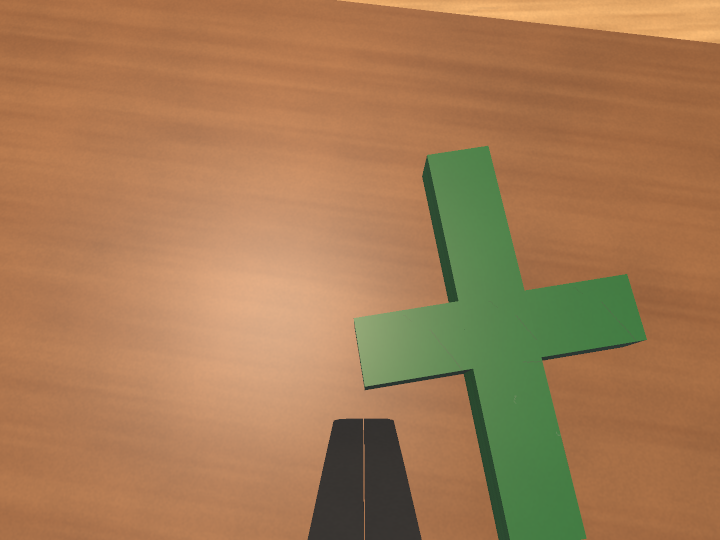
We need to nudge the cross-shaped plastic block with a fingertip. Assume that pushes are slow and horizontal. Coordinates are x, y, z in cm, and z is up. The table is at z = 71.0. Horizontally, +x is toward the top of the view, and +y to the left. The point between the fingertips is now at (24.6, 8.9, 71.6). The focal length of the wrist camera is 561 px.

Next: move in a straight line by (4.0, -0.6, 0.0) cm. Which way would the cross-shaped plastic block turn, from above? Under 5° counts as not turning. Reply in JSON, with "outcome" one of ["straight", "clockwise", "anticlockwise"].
{"outcome": "clockwise"}

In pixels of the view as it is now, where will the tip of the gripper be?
(387, 261)

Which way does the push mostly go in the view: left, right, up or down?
up

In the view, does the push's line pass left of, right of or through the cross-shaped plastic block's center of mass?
Left of it
